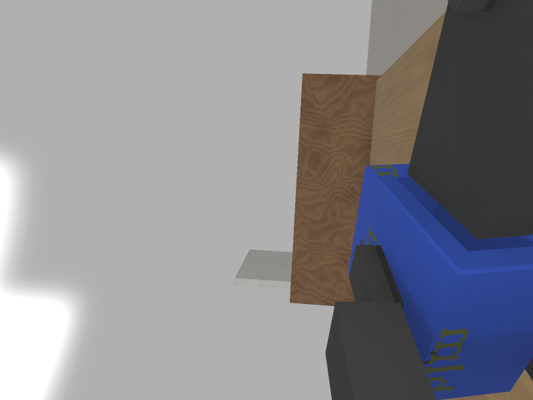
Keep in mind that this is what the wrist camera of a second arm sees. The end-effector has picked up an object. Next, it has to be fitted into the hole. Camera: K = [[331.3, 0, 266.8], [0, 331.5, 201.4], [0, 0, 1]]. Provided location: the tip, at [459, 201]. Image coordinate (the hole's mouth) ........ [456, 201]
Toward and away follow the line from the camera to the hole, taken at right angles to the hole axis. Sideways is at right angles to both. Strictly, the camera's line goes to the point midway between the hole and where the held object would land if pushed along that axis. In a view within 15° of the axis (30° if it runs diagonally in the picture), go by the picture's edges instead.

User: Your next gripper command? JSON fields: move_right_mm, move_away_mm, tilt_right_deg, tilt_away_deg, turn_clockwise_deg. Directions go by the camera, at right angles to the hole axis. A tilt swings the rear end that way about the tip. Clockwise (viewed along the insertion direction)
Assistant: {"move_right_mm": -0.7, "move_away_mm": 0.3, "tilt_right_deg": 0, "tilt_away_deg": 0, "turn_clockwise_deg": 0}
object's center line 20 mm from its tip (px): [483, 132]
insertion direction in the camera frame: [0.00, 0.86, 0.51]
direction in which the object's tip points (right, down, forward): [0.00, 0.86, 0.51]

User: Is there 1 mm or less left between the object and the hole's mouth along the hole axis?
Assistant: yes
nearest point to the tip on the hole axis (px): [456, 200]
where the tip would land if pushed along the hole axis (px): [459, 202]
